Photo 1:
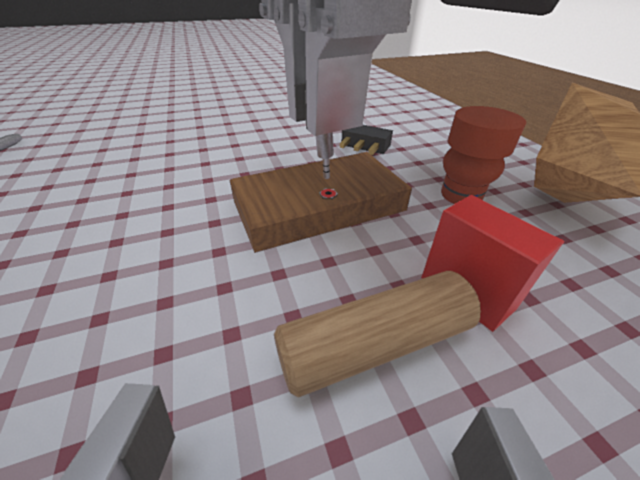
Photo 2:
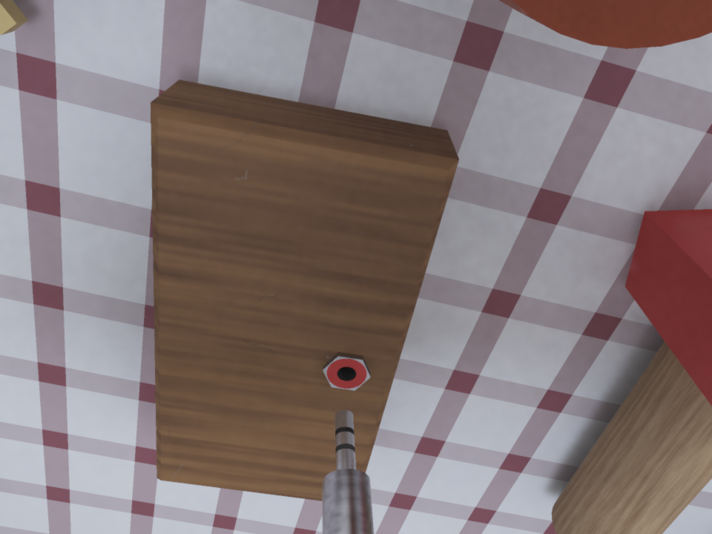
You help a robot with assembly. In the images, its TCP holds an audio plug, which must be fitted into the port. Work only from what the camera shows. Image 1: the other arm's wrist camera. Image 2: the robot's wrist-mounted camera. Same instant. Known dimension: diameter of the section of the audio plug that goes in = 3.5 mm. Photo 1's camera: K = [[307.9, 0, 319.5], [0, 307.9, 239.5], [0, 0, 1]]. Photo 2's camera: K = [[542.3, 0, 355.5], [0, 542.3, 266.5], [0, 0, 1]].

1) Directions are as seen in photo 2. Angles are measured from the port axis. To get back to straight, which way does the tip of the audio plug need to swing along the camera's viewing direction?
Away from the camera
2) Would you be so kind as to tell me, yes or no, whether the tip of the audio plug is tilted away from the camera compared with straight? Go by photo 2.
No
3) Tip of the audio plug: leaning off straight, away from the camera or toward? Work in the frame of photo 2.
Toward
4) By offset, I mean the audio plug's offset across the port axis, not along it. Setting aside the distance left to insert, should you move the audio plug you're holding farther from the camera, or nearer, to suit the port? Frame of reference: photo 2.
Nearer
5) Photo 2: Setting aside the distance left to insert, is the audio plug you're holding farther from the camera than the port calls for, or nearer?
Farther
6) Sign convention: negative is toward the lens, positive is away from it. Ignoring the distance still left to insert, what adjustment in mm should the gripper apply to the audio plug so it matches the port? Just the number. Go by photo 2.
-1.1
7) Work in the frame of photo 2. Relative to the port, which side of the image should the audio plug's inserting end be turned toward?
Right
